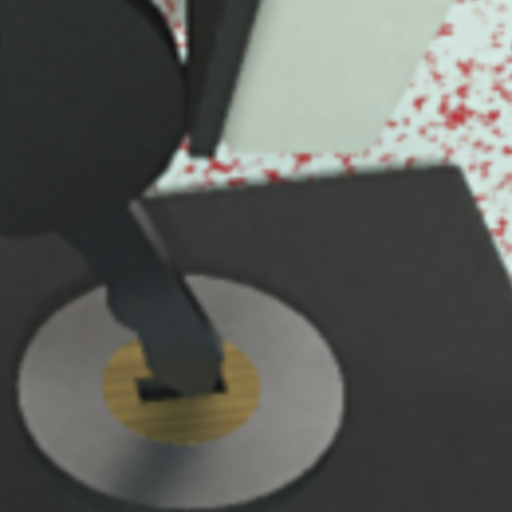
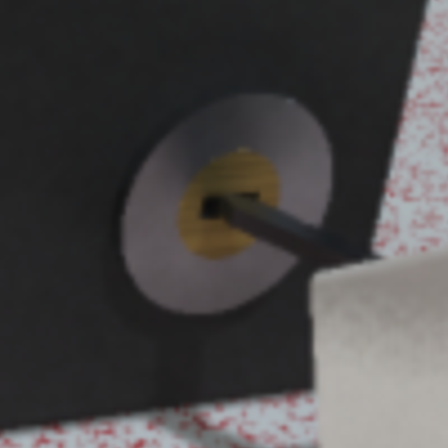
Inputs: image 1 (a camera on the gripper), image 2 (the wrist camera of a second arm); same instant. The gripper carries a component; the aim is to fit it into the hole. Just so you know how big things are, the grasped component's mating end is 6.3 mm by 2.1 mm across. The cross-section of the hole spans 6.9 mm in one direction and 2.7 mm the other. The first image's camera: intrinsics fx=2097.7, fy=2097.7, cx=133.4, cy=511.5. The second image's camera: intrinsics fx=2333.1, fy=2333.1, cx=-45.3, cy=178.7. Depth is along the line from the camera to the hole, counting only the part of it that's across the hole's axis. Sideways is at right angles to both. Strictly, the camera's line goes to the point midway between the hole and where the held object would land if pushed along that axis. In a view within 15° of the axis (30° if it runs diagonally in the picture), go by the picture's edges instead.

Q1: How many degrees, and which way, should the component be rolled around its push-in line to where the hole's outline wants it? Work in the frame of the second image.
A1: 9° counterclockwise.
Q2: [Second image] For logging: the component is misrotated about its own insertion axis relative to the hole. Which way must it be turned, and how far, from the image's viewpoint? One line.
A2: counterclockwise 9 degrees
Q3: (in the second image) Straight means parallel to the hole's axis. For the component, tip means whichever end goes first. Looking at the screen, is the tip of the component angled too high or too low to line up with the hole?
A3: Too low
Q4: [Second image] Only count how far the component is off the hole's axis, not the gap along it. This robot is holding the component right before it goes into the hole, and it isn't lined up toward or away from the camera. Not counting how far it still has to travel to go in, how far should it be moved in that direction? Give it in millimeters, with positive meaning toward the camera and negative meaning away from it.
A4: -1.5 mm
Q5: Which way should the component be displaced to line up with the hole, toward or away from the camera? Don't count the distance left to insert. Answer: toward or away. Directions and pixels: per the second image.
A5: away
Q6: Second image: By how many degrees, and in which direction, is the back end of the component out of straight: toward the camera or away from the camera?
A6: 22°, away from the camera
